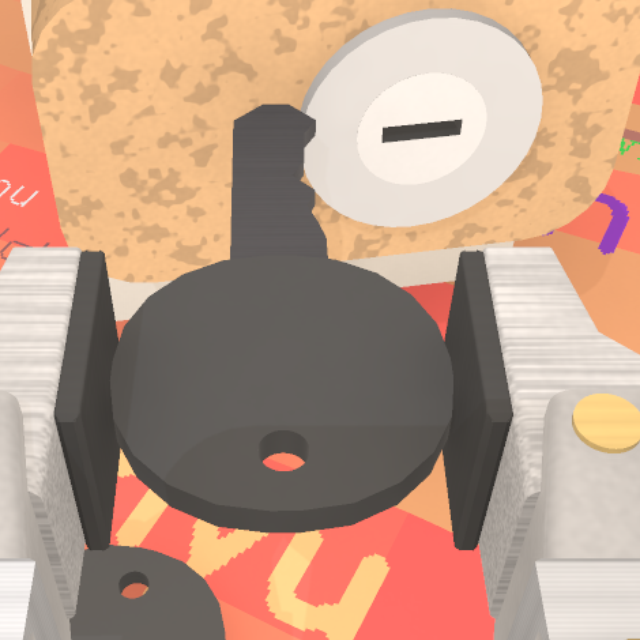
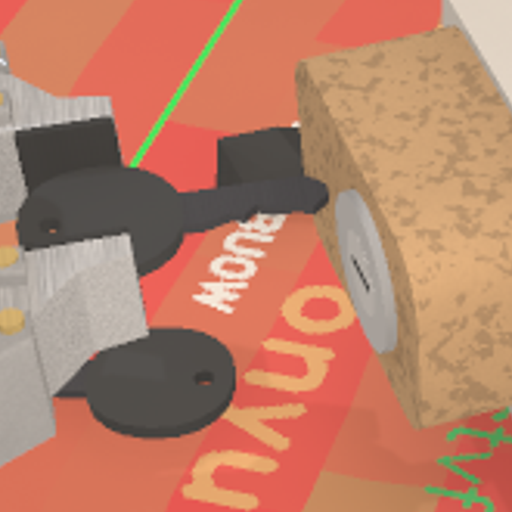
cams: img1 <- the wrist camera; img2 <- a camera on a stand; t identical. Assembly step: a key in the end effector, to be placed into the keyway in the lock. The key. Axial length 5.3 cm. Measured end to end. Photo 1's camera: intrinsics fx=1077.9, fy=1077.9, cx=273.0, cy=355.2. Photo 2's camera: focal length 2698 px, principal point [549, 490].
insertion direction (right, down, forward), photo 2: [0.94, -0.25, 0.24]
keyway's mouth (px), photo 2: [360, 273]
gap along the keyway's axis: 0.3 mm
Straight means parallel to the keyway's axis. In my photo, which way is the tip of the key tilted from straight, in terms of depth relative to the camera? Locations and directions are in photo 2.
Toward the camera
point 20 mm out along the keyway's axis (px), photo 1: [472, 246]
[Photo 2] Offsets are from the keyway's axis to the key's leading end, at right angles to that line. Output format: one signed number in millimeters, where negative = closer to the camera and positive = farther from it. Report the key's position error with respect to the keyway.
9.7
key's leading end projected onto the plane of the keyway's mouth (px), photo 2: [329, 192]
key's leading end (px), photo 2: [327, 192]
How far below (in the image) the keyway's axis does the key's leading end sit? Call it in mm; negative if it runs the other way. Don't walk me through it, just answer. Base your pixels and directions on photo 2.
-14.4
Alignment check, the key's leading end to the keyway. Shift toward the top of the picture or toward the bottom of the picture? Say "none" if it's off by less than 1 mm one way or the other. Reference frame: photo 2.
down
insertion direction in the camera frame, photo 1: [-0.16, -0.72, 0.68]
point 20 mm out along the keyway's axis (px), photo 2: [245, 301]
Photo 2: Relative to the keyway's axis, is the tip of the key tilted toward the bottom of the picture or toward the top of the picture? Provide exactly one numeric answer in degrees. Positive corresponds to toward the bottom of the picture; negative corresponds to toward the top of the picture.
5
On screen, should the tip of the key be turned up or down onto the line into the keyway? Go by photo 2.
up
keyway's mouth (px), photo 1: [421, 131]
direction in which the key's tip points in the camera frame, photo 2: [0.98, -0.16, 0.14]
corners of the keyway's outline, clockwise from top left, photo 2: [352, 251], [368, 284], [369, 294], [352, 261]
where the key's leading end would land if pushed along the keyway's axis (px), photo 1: [275, 109]
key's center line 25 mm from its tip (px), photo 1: [279, 269]
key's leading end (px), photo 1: [275, 111]
